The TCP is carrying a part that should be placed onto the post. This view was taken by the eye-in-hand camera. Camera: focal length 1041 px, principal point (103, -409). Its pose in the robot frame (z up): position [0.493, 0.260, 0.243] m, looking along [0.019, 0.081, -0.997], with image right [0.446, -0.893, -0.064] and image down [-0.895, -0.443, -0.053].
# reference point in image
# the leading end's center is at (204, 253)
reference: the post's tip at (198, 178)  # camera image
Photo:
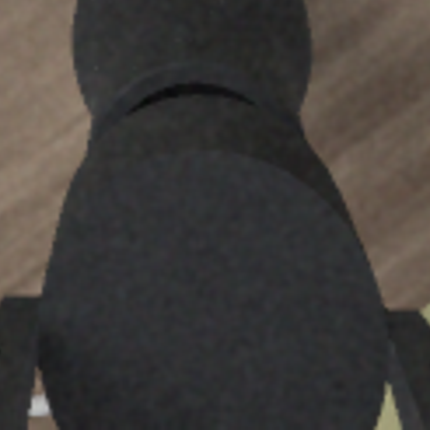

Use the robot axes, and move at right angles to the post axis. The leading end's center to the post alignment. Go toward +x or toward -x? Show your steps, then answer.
Move to the right ≈ -0.3 mm, along [0.49, -0.87, 0.00]
Move away from the viewer ≈ -1.2 mm, along [-0.87, -0.49, 0.00]
x: -0.3 × 0.49 + -1.2 × -0.87 = 0.9 mm
Final answer: +x
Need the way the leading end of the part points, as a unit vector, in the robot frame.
[-0.11, -0.05, -0.99]
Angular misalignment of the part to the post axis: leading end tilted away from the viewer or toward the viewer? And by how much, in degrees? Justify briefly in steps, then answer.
Leading end at (204, 253)
10 mm back along its center line: (207, 298)
If it were straight, that would be at (207, 310)
The difference has a component of 12.2 px toward the viewer
At about 10.25 px/mm, that's 12.2 / 10.25 = 1.2 mm
Its back end leans asin(1.2 / 10) = 7° that way, so its leading end points away from the viewer
Final answer: 7° away
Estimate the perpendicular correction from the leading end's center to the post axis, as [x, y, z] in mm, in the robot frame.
[0.9, 0.8, 0.0]
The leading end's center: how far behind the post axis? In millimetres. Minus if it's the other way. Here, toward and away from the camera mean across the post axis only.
+1.2
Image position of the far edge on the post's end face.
(204, 292)
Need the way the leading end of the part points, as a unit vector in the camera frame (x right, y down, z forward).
[0.06, 0.17, 0.98]
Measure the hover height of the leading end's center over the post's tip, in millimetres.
13.8
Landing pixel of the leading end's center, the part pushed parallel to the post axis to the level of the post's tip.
(200, 188)
